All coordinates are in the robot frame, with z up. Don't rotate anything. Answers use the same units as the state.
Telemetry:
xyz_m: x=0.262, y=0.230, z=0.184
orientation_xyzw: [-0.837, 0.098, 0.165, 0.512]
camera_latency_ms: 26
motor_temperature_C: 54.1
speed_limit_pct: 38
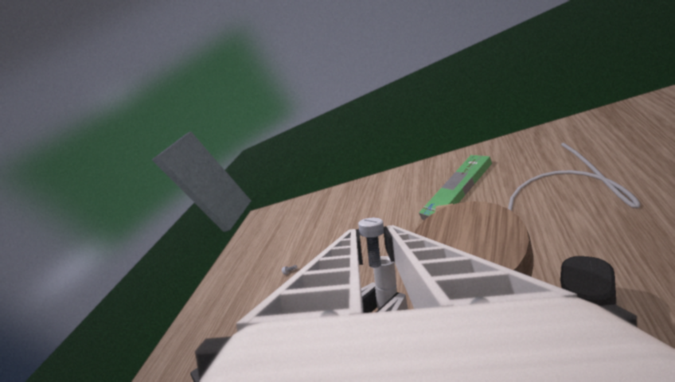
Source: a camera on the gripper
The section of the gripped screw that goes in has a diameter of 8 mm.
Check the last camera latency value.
26 ms
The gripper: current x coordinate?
0.262 m
